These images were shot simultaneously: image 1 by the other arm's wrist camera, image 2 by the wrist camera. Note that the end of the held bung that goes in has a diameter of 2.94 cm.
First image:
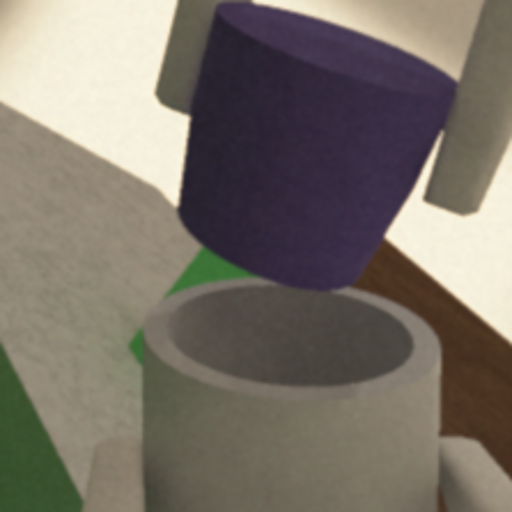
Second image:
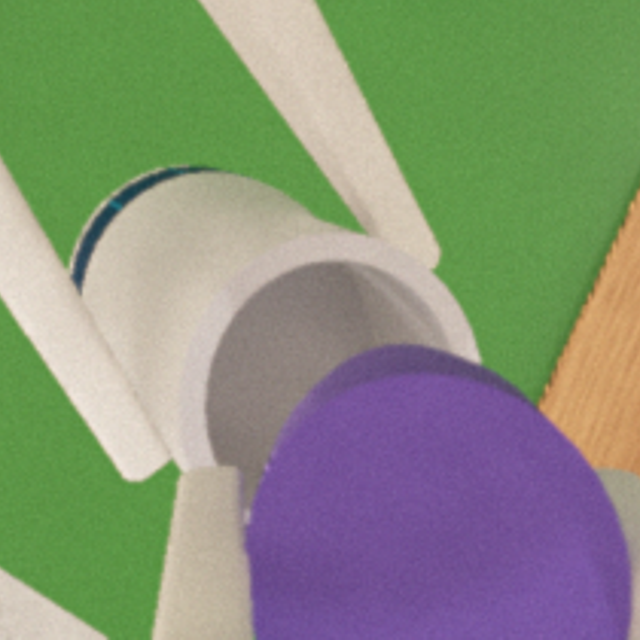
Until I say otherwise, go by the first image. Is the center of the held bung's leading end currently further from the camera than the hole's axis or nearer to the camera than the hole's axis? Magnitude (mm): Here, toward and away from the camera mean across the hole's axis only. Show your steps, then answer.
The first image: leading end at (267, 235), hole at (287, 329)
The second image: leading end at (410, 468), hole at (335, 399)
Let g be the gap along the axis, d the offset away from the first image's camera, and s the offset to the right in the first image
s ≈ -2.6 mm
In the first image it looks 11.4 mm out along the axis: 0.92 g + 0.38 d = 11.4
In the second image it looks 9.9 mm out along the axis: 0.4 g + 0.78 d - 0.48 s = 9.9
Solving: g = 9.9 mm, d = 6.0 mm
Answer: 6.0 mm further
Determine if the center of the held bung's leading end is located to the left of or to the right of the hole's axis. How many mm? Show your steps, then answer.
Leading end at (267, 235), hole at (287, 329)
Gap along the axis ≈ 9.8 mm
Pushed straight in, it lands at (266, 308)
Its miss has a component of 20.7 px to the left
Scale that way ≈ 7.96 px/mm
Offset = 20.7 / 7.96 = 2.6 mm
Answer: 2.6 mm left
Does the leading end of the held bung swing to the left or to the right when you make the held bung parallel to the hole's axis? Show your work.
Leading end at (267, 235)
20 mm back along its center line: (317, 95)
If it were straight, that would be at (268, 83)
The difference has a component of 48.6 px to the right
At about 7.98 px/mm, that's 48.6 / 7.98 = 6.1 mm
Its back end leans asin(6.1 / 20) = 18° that way, so its leading end points to the left
Answer: Right
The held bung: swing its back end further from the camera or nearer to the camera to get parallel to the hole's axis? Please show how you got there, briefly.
If it were straight, the held bung would be seen about 73° from end-on
It's seen about 67° from end-on
Its back end leans 73 - 67 = 6° nearer to the camera, so its leading end points further from the camera
Answer: Further
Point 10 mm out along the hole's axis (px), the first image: (288, 249)
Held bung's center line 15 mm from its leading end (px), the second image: (422, 521)
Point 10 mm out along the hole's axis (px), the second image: (367, 423)
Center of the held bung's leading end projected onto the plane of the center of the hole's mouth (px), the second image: (375, 441)
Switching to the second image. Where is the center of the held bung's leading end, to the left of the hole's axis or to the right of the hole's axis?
Right
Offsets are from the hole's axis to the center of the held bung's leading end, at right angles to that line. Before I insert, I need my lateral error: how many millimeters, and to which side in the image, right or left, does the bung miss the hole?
4.7 mm, right
